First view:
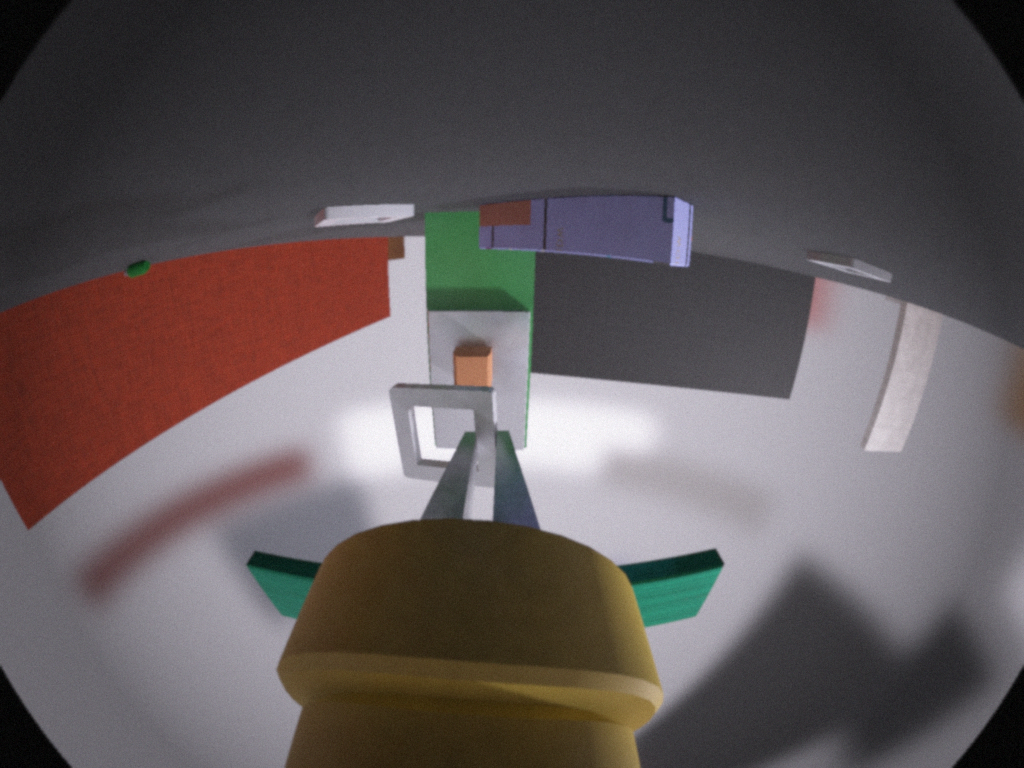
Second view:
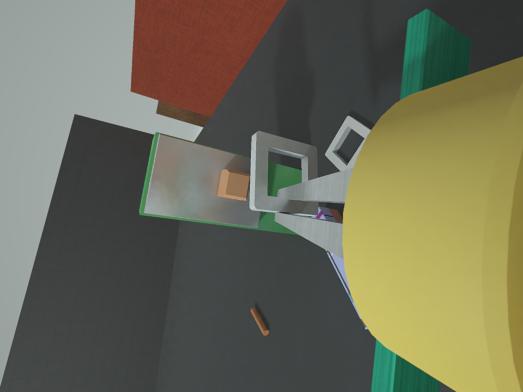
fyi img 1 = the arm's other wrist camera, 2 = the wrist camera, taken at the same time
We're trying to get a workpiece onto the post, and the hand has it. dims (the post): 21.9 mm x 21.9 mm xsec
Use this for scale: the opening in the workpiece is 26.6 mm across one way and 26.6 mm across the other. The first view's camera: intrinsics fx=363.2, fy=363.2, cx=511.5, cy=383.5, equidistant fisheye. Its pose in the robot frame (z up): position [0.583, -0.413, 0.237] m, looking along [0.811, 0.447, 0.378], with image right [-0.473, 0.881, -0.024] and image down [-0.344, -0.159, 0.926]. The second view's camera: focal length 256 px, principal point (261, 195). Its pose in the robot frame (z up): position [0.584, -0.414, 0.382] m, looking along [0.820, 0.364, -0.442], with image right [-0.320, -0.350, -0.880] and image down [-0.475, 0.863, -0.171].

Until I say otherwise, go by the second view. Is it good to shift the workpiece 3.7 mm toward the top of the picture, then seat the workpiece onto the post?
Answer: No. That move goes the wrong way. Tilt the workpiece's tail end 10 deg toward the bottom of the picture and 5 deg to the near side, pivoting on its leading end. Twist it 3 deg clockwise, as seen from its tail end. Move the workpiece 3.7 mm toward the bottom of the picture. Then slide it straight on.
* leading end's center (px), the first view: (447, 433)
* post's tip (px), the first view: (471, 371)
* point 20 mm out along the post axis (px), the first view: (468, 385)
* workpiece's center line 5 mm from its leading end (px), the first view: (443, 438)
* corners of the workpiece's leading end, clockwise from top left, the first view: (394, 382), (495, 386), (500, 480), (409, 470)
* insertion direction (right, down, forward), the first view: [-0.01, -0.38, 0.93]
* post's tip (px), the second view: (237, 185)
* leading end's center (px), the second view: (283, 176)
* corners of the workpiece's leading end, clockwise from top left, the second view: (251, 134), (310, 149), (312, 216), (249, 210)
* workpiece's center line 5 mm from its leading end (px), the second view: (288, 174)
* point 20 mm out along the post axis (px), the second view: (247, 184)
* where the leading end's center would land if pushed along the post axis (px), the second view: (238, 180)
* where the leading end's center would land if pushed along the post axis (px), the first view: (465, 372)
